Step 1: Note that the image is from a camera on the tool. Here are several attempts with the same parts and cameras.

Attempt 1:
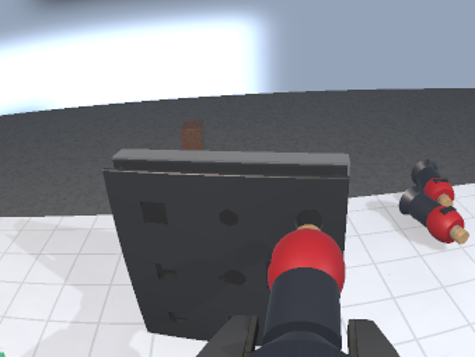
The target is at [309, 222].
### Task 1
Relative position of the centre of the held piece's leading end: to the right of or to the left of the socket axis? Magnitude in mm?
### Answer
0 mm
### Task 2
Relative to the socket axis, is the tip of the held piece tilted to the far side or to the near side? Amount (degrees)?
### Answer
0°
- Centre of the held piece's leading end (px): [308, 235]
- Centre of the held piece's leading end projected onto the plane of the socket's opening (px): [309, 222]

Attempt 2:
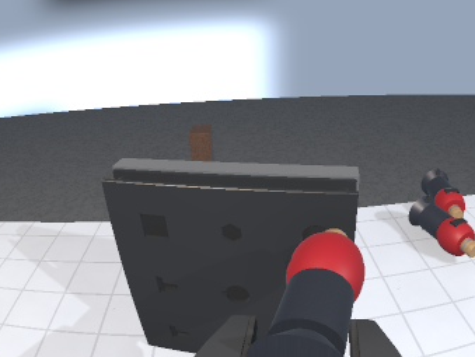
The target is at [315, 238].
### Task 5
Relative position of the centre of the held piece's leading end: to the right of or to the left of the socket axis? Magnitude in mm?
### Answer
8 mm right
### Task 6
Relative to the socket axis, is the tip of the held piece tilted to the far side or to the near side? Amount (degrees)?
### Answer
1° to the far side
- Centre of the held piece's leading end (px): [334, 239]
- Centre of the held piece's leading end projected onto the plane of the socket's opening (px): [334, 238]

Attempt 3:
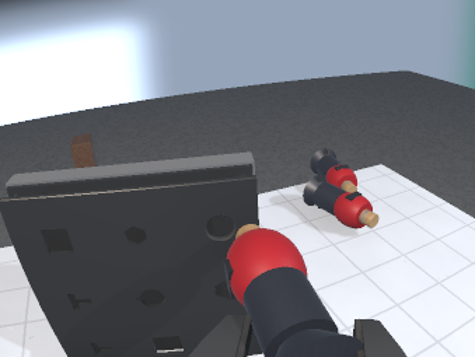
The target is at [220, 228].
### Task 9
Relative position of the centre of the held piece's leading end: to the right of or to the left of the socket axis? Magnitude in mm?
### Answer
11 mm right
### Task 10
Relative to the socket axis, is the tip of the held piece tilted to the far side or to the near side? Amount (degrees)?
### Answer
2° to the near side
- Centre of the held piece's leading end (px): [249, 235]
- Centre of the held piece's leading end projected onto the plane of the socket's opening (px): [247, 227]

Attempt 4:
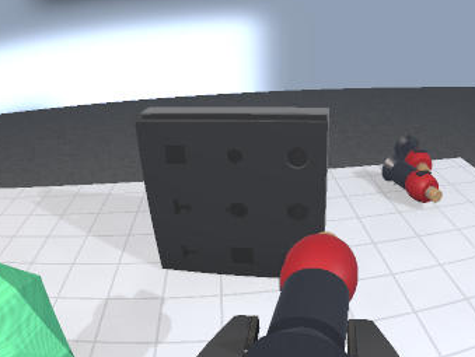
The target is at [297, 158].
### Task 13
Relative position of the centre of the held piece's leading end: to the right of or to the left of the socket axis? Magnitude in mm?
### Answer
16 mm right
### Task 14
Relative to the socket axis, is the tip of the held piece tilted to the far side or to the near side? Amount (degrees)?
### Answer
4° to the far side
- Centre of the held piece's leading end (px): [326, 242]
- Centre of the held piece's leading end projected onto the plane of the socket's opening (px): [324, 175]

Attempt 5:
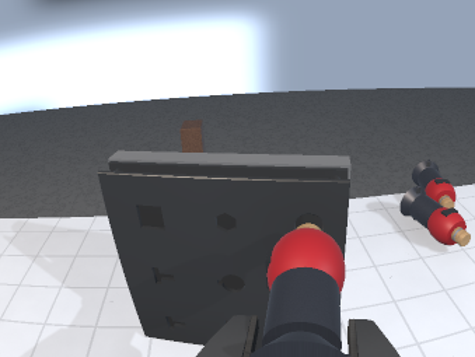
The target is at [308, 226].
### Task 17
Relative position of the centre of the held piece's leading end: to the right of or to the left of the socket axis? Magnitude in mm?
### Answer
0 mm
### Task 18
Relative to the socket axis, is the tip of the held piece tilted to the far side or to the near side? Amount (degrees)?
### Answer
0°
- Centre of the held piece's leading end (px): [308, 234]
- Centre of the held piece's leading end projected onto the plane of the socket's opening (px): [308, 226]

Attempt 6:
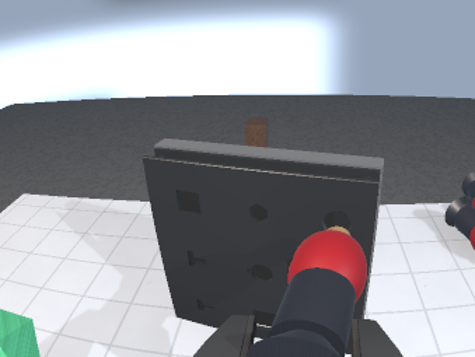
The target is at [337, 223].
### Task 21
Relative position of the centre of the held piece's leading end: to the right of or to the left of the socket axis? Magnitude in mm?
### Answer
2 mm right
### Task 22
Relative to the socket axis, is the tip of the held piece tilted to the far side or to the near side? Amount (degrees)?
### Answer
0°
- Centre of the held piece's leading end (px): [337, 237]
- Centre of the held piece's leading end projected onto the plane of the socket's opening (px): [341, 224]

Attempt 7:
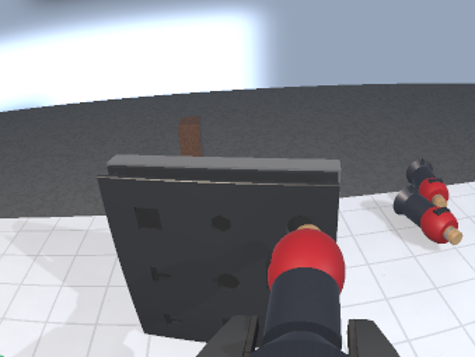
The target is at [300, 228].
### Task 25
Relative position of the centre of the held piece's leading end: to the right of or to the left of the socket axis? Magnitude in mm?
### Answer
4 mm right
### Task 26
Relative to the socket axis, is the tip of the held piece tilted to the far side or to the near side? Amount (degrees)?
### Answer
1° to the far side
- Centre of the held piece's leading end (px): [308, 235]
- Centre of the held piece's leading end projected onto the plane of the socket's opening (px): [309, 221]

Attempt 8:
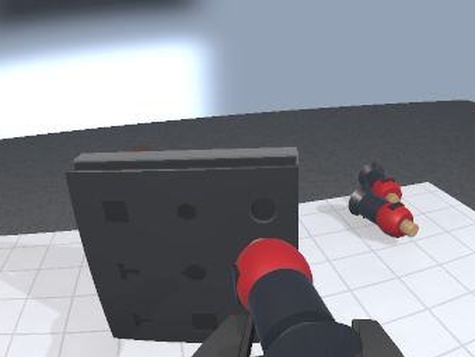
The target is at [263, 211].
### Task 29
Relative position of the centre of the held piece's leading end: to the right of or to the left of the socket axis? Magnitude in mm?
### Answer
2 mm left
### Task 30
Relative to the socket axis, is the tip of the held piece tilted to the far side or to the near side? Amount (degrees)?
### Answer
5° to the far side
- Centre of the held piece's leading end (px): [260, 250]
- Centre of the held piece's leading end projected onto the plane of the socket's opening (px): [260, 224]
